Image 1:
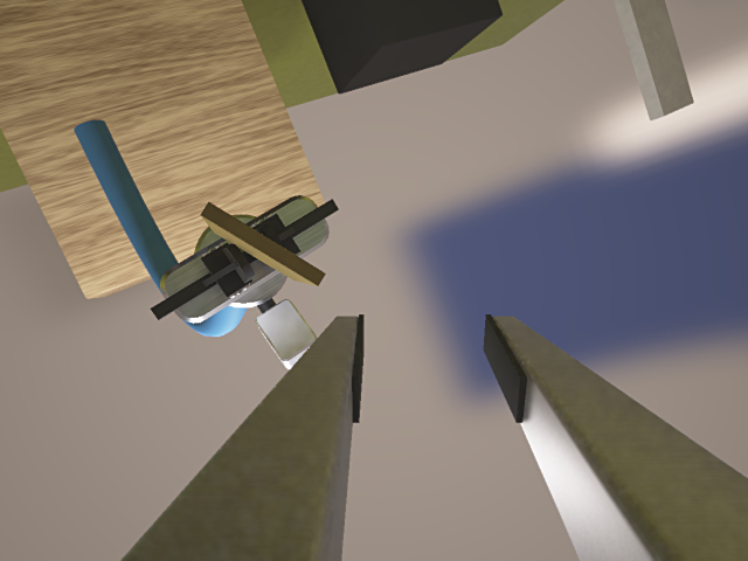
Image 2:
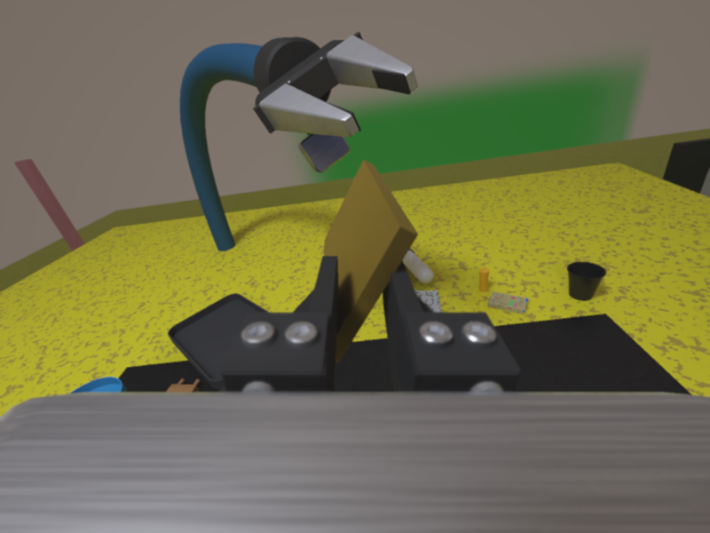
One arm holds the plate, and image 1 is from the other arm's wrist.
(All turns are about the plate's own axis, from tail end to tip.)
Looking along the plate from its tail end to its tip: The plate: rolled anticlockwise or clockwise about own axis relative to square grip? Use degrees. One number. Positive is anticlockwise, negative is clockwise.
-26
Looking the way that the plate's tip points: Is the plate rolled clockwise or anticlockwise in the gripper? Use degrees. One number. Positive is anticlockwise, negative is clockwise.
-26
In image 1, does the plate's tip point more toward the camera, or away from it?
Toward
